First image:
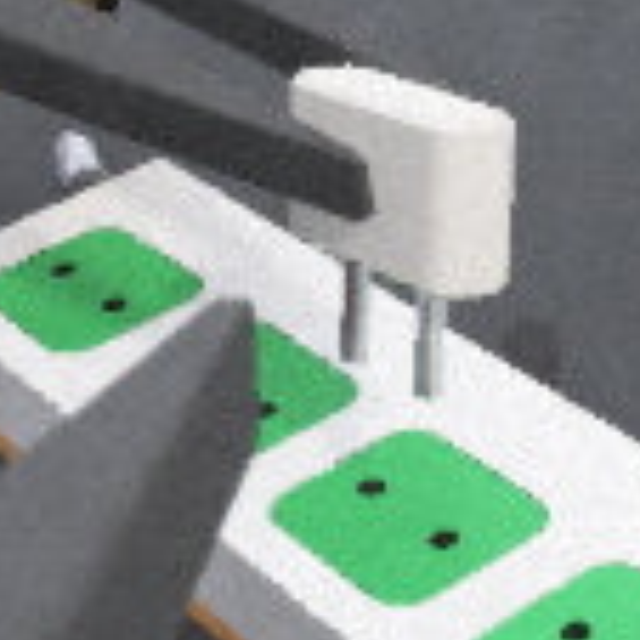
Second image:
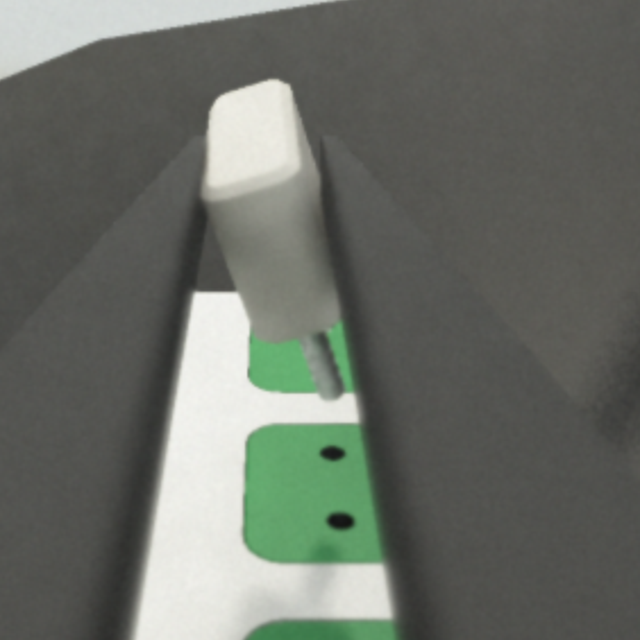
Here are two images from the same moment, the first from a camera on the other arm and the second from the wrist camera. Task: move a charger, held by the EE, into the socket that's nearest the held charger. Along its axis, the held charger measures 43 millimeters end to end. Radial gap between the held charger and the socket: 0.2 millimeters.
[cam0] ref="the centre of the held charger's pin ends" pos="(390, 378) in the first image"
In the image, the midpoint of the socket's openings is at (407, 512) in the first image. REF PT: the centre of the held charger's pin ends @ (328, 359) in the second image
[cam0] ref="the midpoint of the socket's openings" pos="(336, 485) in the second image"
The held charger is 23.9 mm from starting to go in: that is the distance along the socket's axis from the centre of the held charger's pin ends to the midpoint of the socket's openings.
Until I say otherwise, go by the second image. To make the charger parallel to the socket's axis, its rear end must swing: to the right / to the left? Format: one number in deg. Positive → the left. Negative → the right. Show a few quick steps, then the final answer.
Leading end at (328, 359)
30 mm back along its center line: (273, 201)
If it were straight, that would be at (332, 185)
The difference has a component of 57.7 px to the left
At about 6.52 px/mm, that's 57.7 / 6.52 = 8.8 mm
Its rear end leans asin(8.8 / 30) = 17° that way, so its leading end points to the right
Final answer: -17
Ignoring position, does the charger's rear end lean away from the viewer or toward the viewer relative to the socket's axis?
toward
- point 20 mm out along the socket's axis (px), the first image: (385, 405)
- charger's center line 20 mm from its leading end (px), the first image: (394, 247)
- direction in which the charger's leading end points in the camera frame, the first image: [-0.05, 0.95, 0.30]
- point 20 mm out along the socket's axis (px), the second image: (338, 380)
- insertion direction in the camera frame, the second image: [0.00, 0.96, 0.28]
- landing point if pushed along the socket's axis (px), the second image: (325, 485)
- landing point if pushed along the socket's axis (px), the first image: (416, 507)
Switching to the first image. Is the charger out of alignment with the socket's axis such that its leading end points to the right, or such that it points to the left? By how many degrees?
12° left
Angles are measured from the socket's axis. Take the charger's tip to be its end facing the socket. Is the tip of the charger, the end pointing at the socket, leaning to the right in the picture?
No
